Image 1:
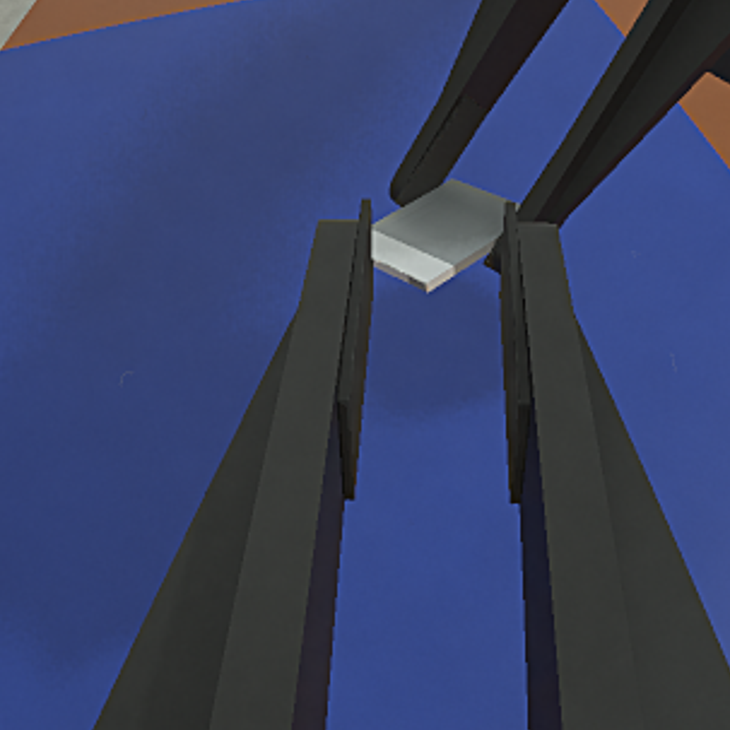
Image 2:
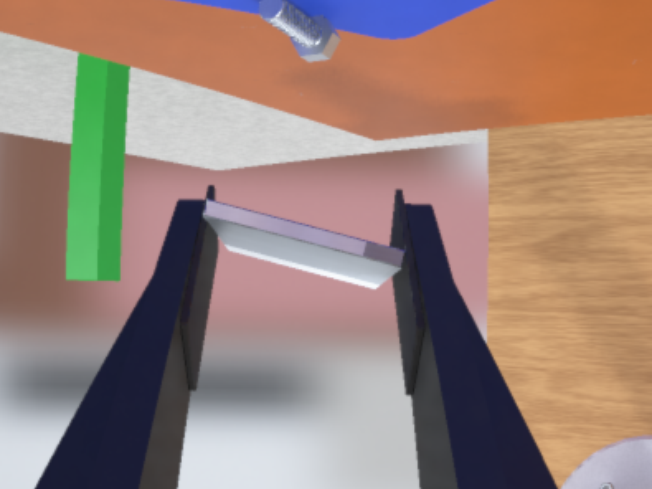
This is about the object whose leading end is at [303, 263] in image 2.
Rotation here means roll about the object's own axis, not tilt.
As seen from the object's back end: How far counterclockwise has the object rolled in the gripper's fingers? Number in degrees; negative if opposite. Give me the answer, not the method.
-14
